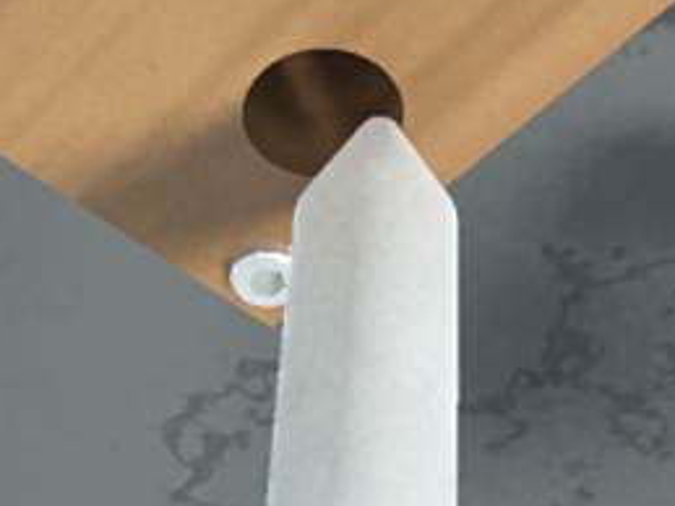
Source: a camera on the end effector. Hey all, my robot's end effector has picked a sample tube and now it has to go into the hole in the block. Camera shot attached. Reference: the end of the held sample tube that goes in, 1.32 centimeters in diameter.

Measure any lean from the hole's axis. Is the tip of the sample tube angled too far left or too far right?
Too far right
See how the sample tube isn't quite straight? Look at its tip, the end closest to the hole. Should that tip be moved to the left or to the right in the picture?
Left
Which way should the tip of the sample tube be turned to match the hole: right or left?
Left
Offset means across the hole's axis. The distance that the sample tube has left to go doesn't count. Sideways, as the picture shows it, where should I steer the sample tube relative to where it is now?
Further left
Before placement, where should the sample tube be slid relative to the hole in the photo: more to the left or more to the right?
It should be slid more to the left.
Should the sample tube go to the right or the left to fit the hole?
It should go to the left.
